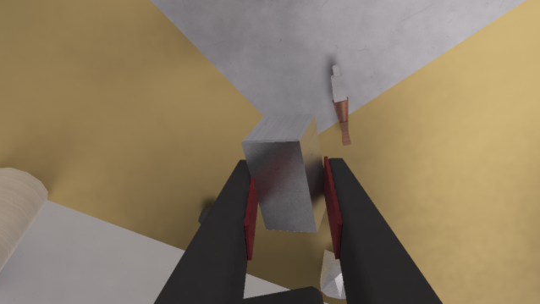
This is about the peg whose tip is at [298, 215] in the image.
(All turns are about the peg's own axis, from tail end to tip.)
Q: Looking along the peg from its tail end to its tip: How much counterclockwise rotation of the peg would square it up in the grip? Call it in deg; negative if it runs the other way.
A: +18
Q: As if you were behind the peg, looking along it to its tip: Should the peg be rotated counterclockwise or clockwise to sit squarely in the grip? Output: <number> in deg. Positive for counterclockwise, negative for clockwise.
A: +18
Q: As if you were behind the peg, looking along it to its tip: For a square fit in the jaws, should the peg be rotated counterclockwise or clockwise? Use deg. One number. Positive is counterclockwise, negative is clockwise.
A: +18
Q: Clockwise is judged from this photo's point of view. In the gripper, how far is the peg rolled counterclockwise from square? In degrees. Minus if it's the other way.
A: -18
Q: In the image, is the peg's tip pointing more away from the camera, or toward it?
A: away
